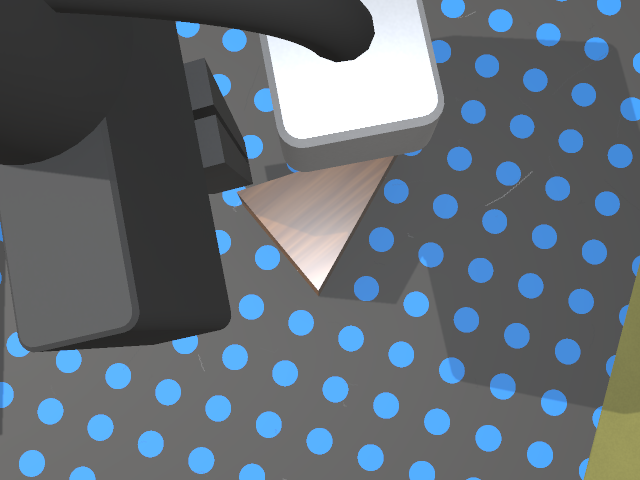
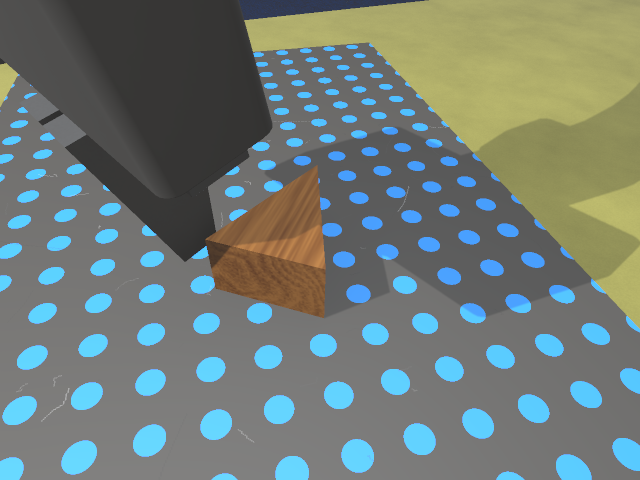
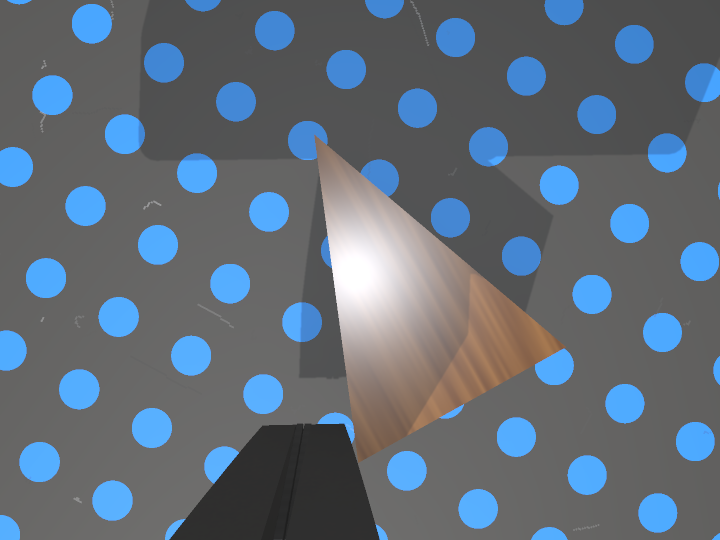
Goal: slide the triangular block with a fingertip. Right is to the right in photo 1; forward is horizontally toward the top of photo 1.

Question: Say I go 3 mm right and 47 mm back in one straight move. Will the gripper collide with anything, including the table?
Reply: Yes
